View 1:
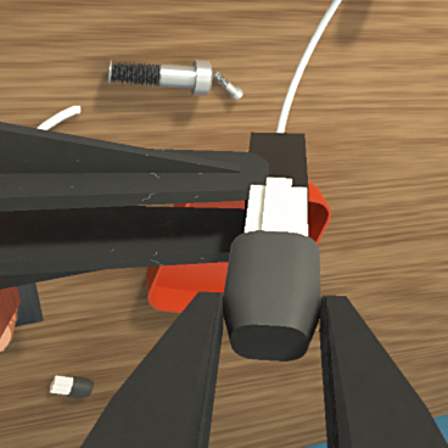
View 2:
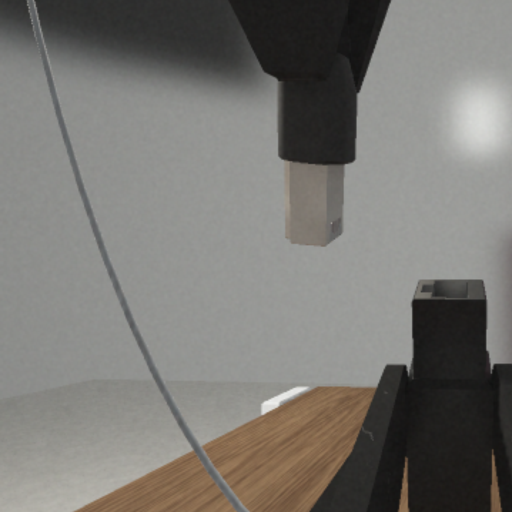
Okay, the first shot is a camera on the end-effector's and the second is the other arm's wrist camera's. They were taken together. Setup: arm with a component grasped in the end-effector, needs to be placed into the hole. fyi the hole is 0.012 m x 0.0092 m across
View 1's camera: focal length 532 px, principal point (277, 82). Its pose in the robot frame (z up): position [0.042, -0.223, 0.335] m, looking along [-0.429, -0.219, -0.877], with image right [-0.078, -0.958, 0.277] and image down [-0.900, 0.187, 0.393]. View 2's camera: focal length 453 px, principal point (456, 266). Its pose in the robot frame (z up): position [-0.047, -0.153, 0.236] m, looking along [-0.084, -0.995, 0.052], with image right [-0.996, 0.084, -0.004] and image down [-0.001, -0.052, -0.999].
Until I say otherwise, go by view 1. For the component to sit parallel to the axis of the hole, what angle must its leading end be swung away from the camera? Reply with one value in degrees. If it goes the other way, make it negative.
5
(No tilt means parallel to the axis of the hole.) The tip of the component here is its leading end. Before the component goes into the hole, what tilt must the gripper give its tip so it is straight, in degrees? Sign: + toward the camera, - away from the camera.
-5°
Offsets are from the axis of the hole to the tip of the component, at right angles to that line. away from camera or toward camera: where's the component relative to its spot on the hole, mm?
toward camera, 26.0 mm
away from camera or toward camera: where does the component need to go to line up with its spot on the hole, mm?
away from camera, 26.0 mm
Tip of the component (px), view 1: (278, 197)
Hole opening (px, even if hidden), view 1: (274, 259)
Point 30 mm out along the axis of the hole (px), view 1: (272, 368)
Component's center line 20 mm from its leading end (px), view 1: (273, 274)
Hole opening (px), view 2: (450, 288)
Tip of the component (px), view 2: (318, 238)
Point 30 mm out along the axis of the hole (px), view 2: (450, 131)
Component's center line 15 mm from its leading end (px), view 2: (318, 160)
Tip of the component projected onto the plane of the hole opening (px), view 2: (321, 287)
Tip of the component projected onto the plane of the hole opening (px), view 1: (279, 171)
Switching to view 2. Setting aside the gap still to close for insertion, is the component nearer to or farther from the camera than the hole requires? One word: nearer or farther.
farther
